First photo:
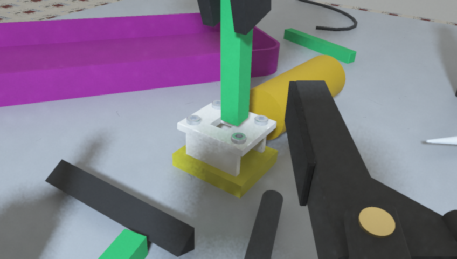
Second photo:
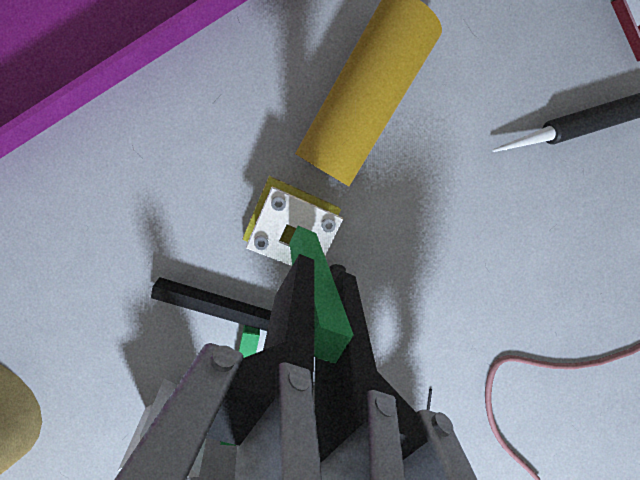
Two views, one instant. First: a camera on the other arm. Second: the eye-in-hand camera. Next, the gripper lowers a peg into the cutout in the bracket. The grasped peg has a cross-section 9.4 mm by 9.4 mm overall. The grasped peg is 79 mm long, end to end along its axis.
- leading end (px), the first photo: (234, 119)
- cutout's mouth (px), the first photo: (223, 123)
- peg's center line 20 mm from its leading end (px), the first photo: (235, 81)
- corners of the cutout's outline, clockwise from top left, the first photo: (209, 124), (221, 116), (238, 122), (226, 130)
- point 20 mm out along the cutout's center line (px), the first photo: (225, 84)
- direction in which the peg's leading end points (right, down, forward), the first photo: [-0.01, 0.82, 0.57]
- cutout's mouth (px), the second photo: (291, 237)
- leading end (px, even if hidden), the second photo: (302, 237)
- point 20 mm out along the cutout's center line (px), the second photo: (295, 250)
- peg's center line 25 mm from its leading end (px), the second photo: (307, 258)
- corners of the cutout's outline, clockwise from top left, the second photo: (286, 223), (305, 231), (296, 249), (278, 242)
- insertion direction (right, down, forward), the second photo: [-0.13, -0.28, 0.95]
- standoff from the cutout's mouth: 2.6 mm
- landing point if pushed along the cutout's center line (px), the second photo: (302, 236)
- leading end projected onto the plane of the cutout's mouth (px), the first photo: (234, 124)
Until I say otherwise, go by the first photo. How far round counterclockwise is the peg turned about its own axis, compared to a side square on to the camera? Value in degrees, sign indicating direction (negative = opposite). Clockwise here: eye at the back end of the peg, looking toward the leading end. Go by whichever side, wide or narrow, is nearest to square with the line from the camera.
-33
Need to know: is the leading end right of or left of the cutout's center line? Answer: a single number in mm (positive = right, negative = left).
4.9
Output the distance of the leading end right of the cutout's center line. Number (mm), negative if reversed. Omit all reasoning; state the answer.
4.9
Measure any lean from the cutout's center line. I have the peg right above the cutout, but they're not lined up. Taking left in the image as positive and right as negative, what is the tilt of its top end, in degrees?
2°
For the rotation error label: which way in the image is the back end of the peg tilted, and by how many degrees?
Left, 2°
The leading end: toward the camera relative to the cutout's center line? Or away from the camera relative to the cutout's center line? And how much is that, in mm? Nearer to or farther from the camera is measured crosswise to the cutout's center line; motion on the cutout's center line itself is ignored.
0.4 mm toward
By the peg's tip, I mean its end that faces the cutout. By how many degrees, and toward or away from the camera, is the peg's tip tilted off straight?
3 degrees, away from the camera.
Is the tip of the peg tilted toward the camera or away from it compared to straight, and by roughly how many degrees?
Away from the camera, 3°
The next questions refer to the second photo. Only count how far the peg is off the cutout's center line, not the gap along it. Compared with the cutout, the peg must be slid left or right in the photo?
Left
